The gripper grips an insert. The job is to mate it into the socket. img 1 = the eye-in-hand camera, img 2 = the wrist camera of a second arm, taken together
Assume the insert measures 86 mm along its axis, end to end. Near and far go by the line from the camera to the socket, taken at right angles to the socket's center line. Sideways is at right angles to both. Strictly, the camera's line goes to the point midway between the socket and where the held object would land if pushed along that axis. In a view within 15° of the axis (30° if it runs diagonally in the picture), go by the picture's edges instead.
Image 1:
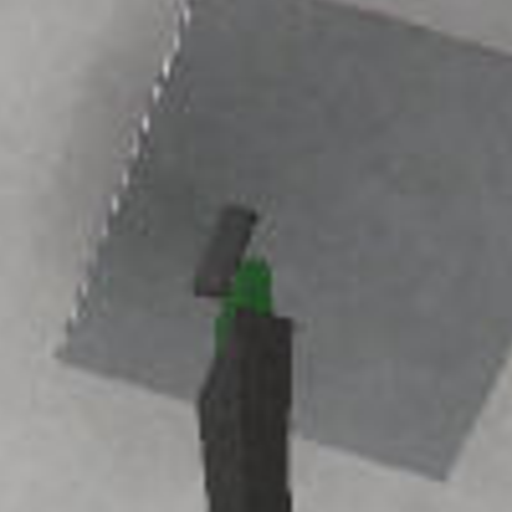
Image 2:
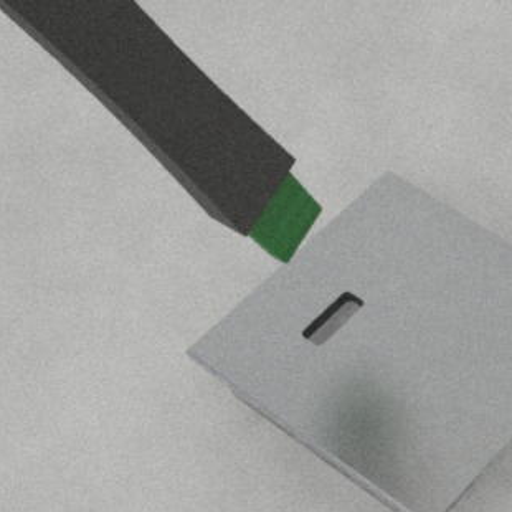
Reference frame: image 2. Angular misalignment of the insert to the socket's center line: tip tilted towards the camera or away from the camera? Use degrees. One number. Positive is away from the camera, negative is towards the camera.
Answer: 11
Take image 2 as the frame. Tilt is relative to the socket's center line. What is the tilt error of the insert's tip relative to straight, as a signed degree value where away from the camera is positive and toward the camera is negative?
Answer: +11°
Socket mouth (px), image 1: [223, 252]
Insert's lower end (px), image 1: [241, 296]
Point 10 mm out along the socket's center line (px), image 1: [232, 270]
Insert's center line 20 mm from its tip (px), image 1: [245, 398]
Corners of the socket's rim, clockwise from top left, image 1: [224, 202], [260, 213], [223, 301], [188, 291]
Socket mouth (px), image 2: [333, 318]
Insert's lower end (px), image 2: [297, 232]
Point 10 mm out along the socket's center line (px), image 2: [317, 278]
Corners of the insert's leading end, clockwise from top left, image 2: [306, 201], [322, 209], [287, 264], [271, 254]
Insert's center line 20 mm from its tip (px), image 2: [226, 161]
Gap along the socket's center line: 21.0 mm
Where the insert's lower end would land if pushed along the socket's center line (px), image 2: [331, 320]
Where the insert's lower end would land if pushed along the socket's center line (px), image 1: [223, 257]
